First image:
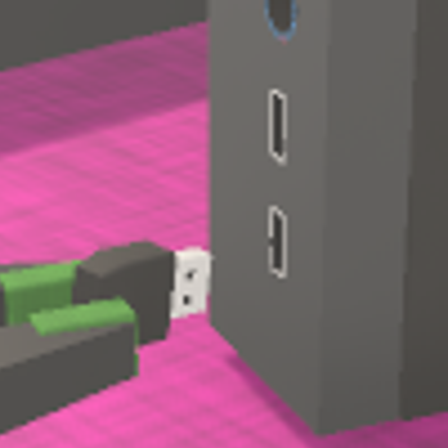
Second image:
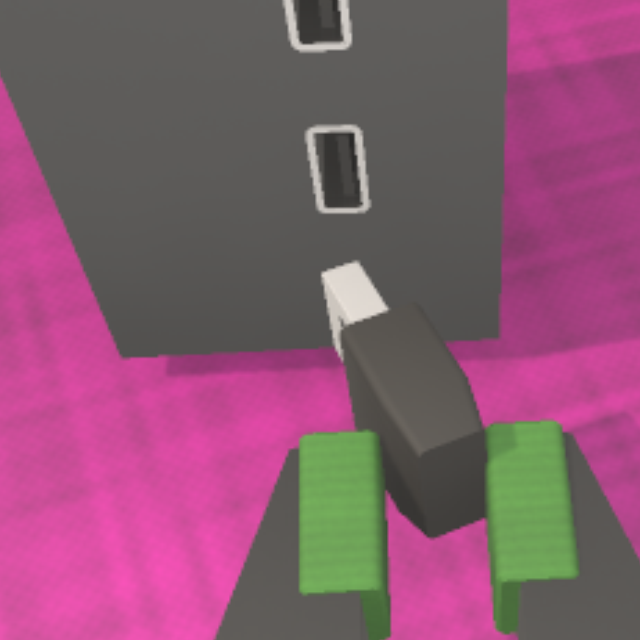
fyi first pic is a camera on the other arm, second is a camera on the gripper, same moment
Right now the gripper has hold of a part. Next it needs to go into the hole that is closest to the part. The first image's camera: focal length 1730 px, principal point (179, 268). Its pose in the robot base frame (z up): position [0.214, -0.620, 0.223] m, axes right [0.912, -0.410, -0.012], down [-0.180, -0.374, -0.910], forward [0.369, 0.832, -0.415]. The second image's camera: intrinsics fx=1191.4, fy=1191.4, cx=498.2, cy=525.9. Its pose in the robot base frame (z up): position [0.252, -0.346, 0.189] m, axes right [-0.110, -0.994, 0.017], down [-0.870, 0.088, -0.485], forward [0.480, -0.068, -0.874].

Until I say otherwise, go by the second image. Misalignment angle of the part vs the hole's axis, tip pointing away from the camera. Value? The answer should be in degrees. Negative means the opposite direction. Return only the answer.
11
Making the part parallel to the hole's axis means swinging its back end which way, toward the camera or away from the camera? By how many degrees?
Away, 11°
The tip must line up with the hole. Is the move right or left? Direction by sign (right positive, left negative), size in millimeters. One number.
-1
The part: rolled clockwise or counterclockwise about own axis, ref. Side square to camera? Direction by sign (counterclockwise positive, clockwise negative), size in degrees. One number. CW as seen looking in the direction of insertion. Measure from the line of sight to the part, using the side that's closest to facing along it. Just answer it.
-16
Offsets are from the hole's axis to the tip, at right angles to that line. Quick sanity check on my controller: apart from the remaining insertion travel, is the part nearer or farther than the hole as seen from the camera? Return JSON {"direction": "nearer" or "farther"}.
{"direction": "farther"}
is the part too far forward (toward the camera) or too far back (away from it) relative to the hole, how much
too far back, 5 mm
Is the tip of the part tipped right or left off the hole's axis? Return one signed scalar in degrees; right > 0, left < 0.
-21
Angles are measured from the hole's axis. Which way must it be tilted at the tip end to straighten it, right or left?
right
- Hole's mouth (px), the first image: (277, 242)
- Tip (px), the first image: (201, 279)
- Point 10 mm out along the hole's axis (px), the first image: (231, 250)
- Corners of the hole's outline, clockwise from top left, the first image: (272, 209), (282, 218), (281, 274), (271, 265)
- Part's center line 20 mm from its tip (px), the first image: (126, 296)
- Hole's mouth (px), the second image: (338, 171)
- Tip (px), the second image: (345, 305)
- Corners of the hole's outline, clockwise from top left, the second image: (313, 132), (353, 130), (362, 206), (324, 208)
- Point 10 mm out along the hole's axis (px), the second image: (339, 234)
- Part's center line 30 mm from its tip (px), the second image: (453, 482)
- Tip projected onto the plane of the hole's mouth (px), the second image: (343, 200)
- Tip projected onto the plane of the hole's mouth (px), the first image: (277, 265)
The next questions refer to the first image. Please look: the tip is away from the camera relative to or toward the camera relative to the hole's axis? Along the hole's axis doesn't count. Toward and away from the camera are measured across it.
Away
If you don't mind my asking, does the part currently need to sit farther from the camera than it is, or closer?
closer
